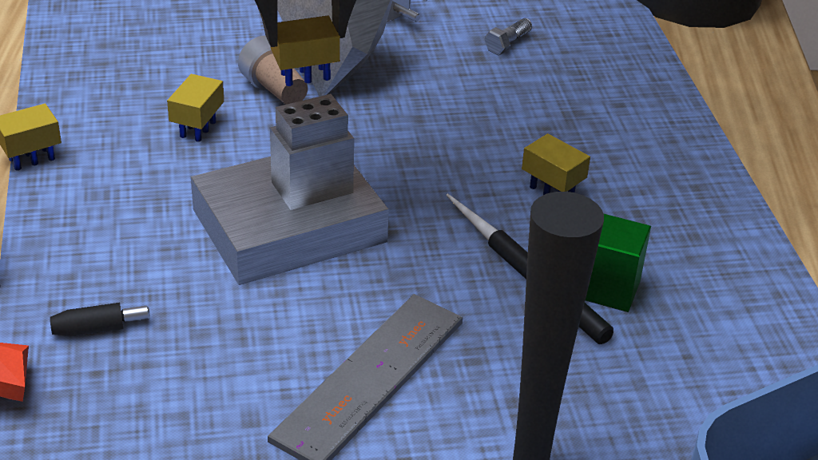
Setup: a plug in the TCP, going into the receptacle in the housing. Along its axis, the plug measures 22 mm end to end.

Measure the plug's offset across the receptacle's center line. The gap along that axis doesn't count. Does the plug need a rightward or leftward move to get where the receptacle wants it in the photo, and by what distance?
Rightward, 2 mm
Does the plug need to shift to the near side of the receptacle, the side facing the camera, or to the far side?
near
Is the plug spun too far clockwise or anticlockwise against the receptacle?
clockwise
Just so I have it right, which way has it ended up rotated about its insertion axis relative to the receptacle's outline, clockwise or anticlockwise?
Clockwise
